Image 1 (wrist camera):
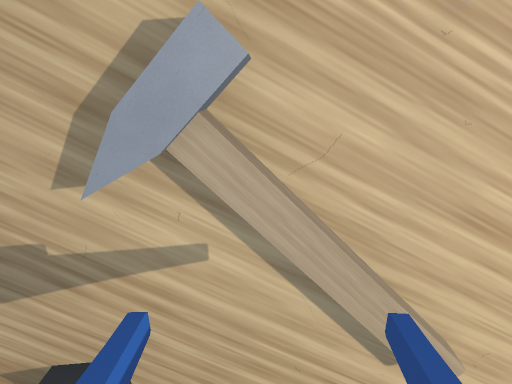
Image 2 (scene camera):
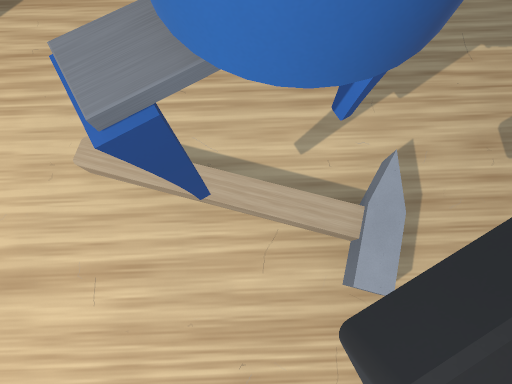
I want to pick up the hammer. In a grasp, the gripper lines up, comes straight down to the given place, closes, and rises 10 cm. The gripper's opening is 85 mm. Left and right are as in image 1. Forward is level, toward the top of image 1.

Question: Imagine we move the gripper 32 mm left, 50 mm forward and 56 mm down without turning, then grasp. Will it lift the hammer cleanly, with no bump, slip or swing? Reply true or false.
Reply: false
